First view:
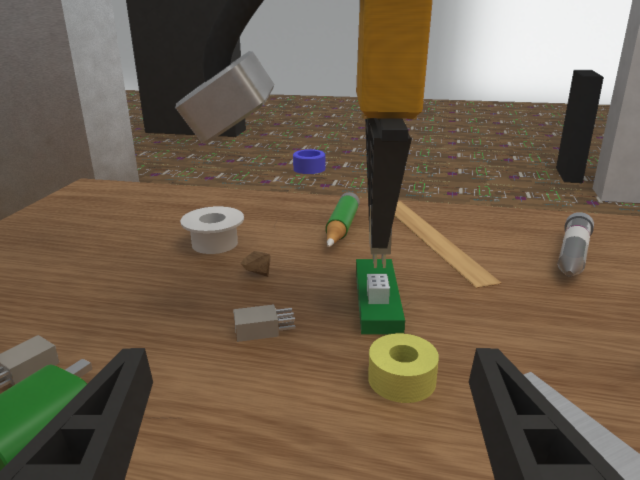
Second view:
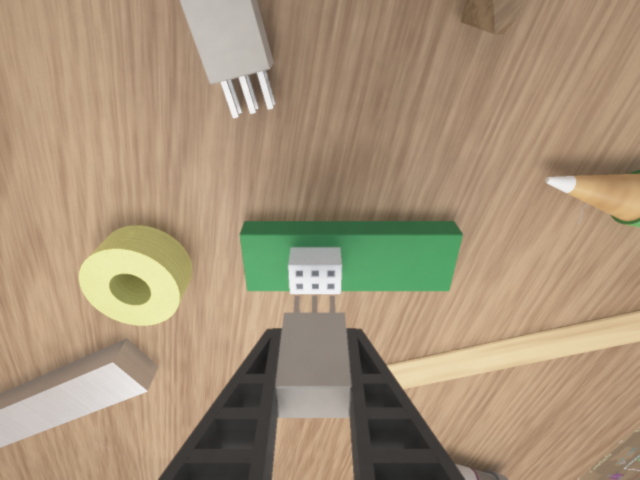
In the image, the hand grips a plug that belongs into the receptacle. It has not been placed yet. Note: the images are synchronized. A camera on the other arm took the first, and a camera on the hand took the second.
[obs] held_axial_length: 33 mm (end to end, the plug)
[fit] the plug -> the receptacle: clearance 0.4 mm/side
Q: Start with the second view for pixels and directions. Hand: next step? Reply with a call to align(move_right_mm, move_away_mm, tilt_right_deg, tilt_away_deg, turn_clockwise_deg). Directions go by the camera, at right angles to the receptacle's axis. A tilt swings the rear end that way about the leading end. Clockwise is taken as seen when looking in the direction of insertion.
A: align(0.0, 0.0, 0, 0, 0)
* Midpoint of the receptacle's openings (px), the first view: [378, 280]
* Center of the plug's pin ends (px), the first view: [378, 263]
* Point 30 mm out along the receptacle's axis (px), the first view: [380, 234]
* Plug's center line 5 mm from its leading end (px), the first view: [379, 255]
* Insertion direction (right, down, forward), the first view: [0.01, 0.91, 0.41]
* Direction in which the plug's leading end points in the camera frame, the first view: [0.01, 0.91, 0.41]
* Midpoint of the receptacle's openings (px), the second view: [315, 280]
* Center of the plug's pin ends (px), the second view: [314, 303]
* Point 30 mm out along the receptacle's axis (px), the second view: [314, 351]
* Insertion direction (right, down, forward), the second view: [0.00, -0.54, 0.84]
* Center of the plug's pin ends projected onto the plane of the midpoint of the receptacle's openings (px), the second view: [315, 280]
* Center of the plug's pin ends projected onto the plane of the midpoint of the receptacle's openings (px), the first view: [378, 280]
